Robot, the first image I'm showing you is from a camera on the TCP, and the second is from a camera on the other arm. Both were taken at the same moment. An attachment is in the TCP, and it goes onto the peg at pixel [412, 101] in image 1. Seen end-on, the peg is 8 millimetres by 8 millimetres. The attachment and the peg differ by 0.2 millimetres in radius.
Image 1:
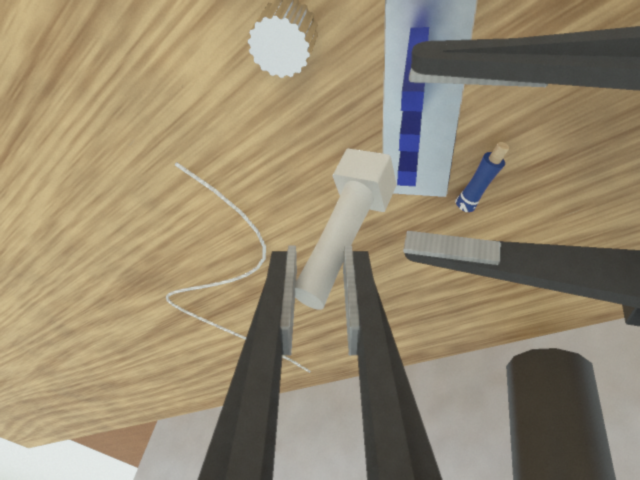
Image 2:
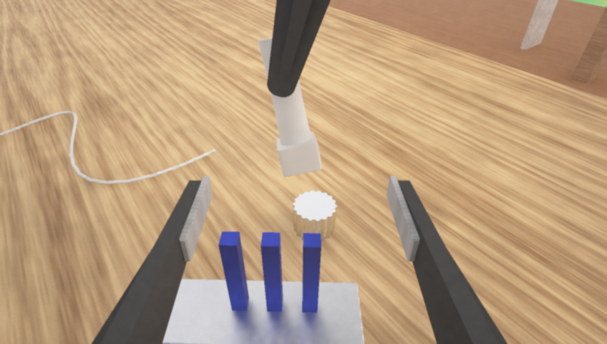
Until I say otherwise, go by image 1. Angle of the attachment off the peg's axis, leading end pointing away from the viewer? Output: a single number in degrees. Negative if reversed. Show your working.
If it were straight, the attachment would be seen about 40° from end-on
It's seen about 54° from end-on
Its tail end leans 54 - 40 = 14° away from the viewer, so its leading end points toward the viewer
Final answer: -14
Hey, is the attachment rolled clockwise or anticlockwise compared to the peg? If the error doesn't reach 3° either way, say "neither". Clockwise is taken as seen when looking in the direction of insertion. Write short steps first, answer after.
Across its leading end, its midline runs from (350, 163) to (394, 170)
Matched to the peg, that would run from (350, 161) to (394, 172)
So it's rolled about 8° anticlockwise
Final answer: anticlockwise
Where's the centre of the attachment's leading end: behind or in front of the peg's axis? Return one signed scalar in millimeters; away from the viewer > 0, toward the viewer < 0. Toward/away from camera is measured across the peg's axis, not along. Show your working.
Image 1: leading end at (372, 167), peg at (412, 101)
Image 2: leading end at (301, 166), peg at (312, 239)
Let g be the gap along the axis, d the offset away from image 1's camera, and s the offset to the right in image 1
s ≈ -10.4 mm
In image 1 it looks 21.5 mm out along the axis: 0.52 g + 0.85 d + 0.05 s = 21.5
In image 2 it looks 29.2 mm out along the axis: 0.66 g + 0.04 d - 0.75 s = 29.2
Solving: g = 32.0 mm, d = 6.3 mm
Final answer: 6.3
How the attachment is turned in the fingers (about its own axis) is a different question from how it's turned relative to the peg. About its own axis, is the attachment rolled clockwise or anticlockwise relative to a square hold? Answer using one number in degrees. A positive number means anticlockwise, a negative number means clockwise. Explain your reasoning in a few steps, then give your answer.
Across its leading end, its midline runs from (350, 163) to (394, 170)
Square in the fingers, that would run from (350, 159) to (394, 175)
So it's rolled about 17° anticlockwise
Final answer: 17
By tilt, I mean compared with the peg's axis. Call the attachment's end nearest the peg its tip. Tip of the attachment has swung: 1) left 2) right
2
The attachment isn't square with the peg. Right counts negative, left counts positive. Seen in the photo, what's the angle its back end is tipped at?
14°
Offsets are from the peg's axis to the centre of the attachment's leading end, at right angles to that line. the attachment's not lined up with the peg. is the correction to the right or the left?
to the right
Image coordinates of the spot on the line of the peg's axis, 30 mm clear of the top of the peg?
(406, 152)
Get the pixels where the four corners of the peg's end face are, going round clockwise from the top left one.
(401, 91), (424, 91), (422, 111), (400, 110)
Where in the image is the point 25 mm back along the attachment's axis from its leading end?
(342, 227)
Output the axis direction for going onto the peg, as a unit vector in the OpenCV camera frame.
[0.19, -0.74, 0.65]
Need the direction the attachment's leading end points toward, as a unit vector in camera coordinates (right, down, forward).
[0.41, -0.81, 0.42]
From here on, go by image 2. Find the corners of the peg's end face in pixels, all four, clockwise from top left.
(303, 232), (321, 233), (321, 247), (302, 246)
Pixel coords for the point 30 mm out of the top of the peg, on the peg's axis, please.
(313, 188)
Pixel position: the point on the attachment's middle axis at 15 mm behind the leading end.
(294, 132)
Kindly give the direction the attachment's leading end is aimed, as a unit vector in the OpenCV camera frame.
[0.19, 0.90, 0.38]
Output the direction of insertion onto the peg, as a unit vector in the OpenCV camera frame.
[0.00, 0.78, 0.62]
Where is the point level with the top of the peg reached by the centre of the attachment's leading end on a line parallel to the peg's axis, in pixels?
(300, 221)
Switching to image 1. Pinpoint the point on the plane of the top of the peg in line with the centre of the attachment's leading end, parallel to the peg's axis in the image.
(381, 112)
